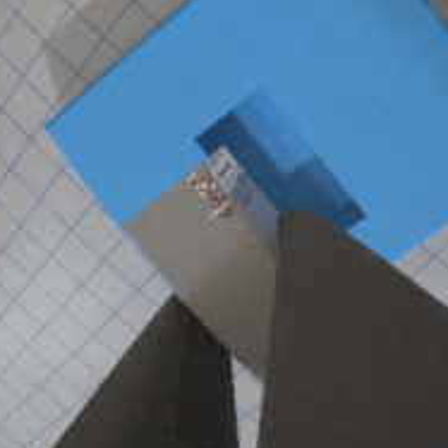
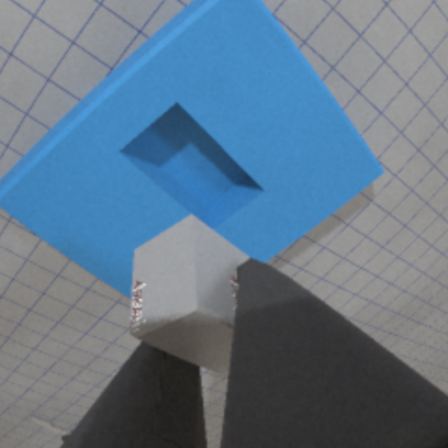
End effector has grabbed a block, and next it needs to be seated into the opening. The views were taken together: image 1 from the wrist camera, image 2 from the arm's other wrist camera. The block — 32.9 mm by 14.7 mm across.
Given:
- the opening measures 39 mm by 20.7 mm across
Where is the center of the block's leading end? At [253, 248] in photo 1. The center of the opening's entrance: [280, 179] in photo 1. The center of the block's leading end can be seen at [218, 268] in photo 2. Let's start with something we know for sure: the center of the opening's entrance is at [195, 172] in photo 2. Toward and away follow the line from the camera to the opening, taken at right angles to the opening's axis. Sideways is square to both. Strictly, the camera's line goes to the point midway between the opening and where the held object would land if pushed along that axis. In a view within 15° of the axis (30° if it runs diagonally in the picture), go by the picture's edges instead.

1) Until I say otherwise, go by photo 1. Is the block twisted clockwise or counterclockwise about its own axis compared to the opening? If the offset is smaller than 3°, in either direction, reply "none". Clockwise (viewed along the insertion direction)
none

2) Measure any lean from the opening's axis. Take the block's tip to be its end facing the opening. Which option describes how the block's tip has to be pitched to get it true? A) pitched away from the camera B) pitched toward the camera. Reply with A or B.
B
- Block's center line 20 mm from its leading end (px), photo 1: [240, 293]
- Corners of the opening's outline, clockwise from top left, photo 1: [193, 138], [262, 85], [367, 216], [296, 263]
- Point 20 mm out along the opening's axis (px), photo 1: [267, 209]
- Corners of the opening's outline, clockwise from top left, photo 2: [118, 151], [177, 101], [265, 190], [211, 230]
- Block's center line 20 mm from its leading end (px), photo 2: [227, 354]
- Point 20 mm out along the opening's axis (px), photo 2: [206, 217]
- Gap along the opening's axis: 37.6 mm
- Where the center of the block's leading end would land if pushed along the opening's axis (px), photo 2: [195, 172]
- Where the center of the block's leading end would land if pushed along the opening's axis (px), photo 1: [281, 179]
